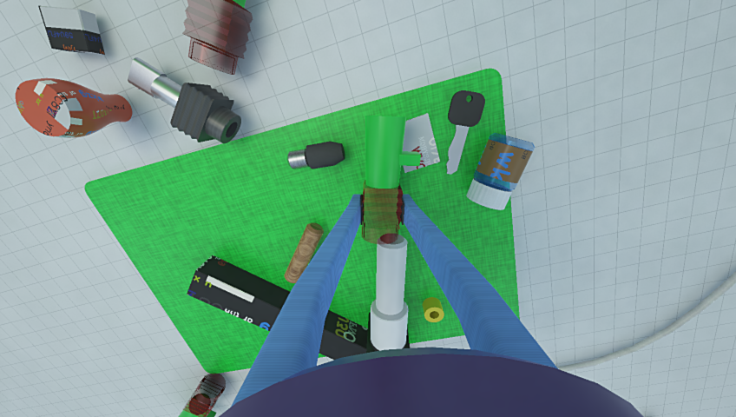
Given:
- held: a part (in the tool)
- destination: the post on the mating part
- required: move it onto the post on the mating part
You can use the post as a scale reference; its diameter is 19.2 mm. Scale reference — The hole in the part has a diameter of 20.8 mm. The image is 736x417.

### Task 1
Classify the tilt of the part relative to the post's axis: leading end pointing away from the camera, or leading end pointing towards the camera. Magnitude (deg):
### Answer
Towards, 2°
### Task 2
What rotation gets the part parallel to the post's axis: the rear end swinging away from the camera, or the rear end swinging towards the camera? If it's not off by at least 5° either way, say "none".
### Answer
none
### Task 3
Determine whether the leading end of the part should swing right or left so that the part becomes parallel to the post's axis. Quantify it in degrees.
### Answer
Right, 1°
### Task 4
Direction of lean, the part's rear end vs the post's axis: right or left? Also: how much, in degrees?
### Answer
Right, 1°
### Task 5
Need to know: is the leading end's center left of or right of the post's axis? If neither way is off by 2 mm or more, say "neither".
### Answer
Left
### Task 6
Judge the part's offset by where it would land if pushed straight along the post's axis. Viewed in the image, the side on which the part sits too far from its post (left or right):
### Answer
Left
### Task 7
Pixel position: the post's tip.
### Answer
(392, 238)
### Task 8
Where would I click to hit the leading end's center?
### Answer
(379, 236)
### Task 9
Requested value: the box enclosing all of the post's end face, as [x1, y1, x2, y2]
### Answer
[380, 233, 404, 244]
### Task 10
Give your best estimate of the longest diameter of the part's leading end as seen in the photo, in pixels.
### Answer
36 px
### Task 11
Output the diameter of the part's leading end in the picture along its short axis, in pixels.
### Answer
16 px
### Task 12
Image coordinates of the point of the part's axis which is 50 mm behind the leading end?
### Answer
(383, 157)
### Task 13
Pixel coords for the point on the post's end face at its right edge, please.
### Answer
(404, 239)
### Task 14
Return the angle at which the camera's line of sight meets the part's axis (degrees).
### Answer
64°
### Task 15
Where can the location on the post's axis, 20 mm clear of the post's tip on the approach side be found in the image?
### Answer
(393, 209)
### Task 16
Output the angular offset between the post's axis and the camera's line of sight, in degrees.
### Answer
62°
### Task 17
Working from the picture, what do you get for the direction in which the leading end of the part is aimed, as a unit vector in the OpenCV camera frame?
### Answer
[-0.03, 0.94, 0.34]
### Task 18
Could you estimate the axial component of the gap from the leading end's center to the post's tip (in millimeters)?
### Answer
0.6 mm
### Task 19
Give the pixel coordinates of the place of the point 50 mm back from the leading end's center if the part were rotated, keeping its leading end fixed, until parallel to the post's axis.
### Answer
(381, 157)
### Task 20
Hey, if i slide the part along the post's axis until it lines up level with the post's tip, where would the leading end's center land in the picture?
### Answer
(379, 237)
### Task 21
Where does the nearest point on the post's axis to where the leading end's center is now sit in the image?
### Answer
(392, 237)
